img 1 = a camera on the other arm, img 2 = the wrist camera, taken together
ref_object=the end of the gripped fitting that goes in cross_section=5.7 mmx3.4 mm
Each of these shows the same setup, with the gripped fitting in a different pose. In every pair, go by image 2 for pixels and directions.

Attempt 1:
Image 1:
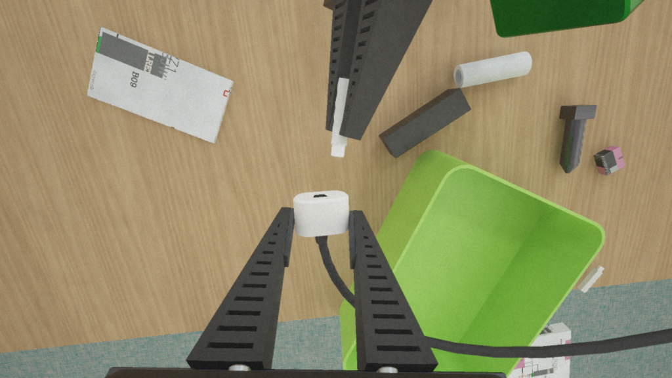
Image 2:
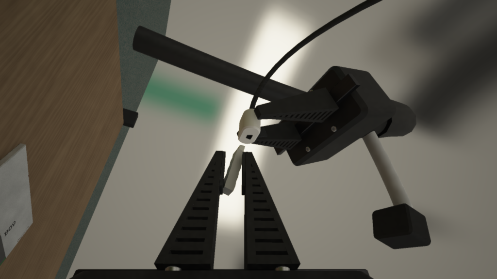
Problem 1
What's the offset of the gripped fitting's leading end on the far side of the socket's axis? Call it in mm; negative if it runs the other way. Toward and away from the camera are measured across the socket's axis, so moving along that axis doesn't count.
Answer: -10.8
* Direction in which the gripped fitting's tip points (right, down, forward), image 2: [0.20, -0.67, 0.72]

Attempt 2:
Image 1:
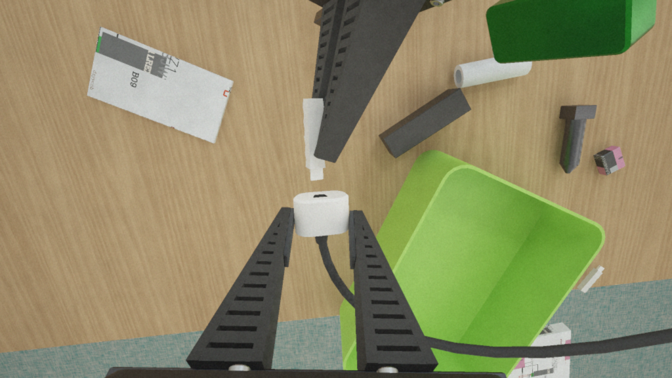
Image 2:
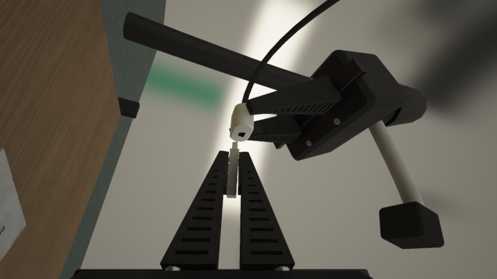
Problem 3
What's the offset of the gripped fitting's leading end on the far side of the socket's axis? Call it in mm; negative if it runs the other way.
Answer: +0.3
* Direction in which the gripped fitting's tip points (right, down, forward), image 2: [0.03, -0.87, 0.49]
